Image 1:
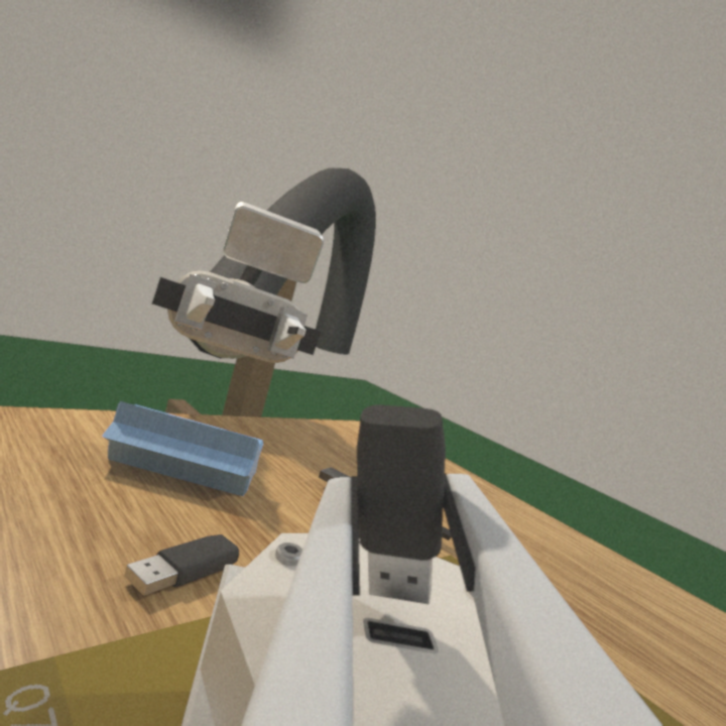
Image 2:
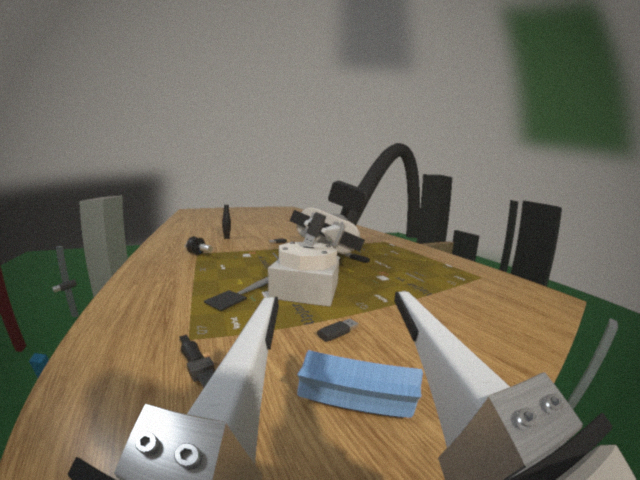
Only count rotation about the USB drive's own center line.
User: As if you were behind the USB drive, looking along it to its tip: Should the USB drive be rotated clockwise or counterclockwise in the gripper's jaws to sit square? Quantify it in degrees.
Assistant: 14 degrees counterclockwise
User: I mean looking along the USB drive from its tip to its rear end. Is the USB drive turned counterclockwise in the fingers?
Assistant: Yes
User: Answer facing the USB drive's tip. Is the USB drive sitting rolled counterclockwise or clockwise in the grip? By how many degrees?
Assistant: 14 degrees counterclockwise
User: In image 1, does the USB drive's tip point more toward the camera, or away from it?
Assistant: Away
